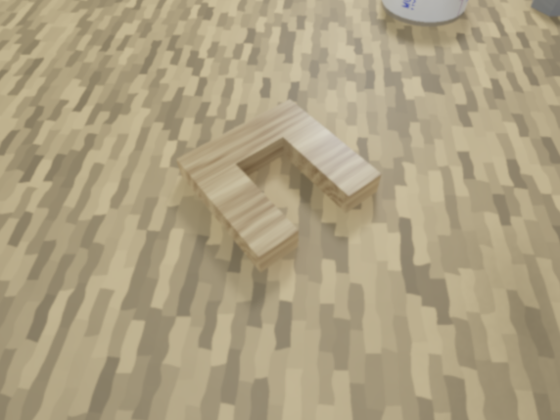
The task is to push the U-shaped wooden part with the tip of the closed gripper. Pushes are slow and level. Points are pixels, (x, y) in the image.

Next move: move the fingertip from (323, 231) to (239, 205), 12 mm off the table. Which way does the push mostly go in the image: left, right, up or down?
left

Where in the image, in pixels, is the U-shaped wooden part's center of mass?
(271, 170)

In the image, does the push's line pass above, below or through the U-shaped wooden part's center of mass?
Below it

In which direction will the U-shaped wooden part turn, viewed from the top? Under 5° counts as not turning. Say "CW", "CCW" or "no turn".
CW
